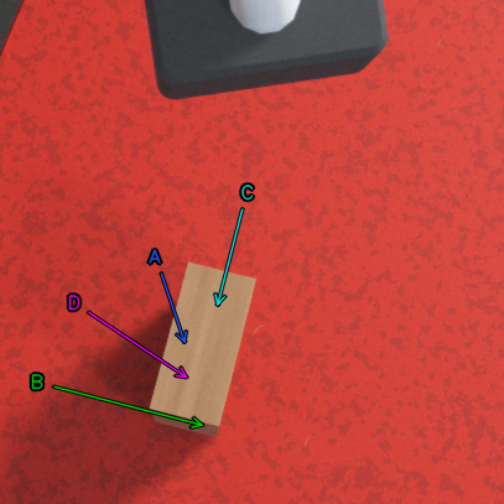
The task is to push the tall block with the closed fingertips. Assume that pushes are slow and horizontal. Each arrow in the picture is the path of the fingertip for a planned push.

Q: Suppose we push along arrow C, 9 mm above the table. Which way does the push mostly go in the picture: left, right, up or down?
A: down

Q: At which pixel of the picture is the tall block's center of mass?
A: (203, 354)

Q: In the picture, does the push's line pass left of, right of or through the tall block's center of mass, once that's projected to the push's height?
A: Through it

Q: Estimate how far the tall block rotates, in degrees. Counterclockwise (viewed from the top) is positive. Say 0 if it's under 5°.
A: 0
